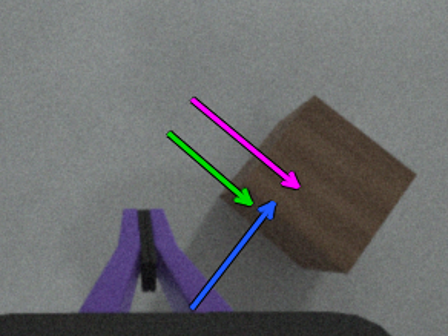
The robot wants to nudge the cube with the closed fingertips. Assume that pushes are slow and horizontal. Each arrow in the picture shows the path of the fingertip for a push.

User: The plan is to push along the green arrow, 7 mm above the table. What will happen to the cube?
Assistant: It slides, and turns counterclockwise by about 45° (seen from above).
